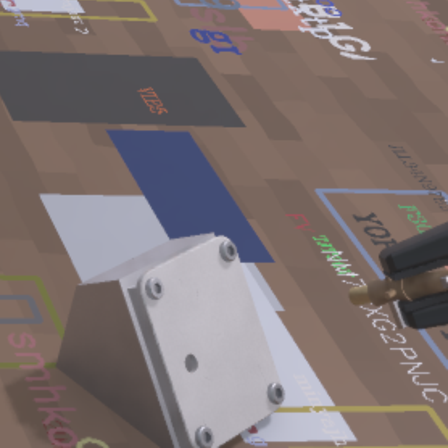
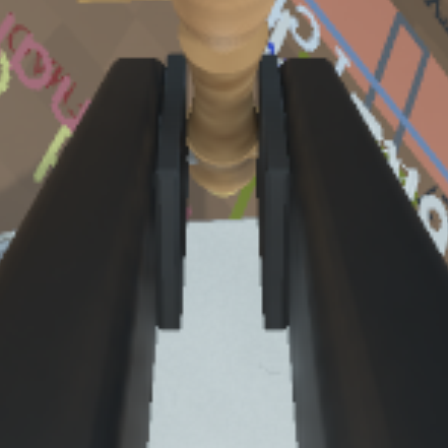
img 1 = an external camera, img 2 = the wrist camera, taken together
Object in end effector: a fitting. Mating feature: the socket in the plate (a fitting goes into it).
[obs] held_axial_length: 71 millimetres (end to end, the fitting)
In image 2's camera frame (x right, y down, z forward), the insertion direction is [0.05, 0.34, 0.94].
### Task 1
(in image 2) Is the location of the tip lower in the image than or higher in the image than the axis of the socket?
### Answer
Lower
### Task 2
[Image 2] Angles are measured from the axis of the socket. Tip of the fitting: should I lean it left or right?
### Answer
Right.
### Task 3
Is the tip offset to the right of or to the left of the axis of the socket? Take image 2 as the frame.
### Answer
Right
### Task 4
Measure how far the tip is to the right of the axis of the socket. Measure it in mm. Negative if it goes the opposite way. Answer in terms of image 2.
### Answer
15.1
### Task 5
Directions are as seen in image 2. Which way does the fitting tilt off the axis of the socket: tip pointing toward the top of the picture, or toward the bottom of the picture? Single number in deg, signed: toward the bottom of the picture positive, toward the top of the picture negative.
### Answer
-4
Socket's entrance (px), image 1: [191, 363]
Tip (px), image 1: [353, 296]
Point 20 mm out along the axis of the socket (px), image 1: [240, 359]
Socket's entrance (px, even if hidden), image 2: [146, 293]
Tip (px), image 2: [223, 174]
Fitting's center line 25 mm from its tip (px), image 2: [223, 108]
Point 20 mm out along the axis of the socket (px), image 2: [133, 261]
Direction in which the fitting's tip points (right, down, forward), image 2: [0.00, 0.28, 0.96]
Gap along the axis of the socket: 66.5 mm
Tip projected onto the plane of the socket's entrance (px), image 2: [242, 306]
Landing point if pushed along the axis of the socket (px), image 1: [181, 315]
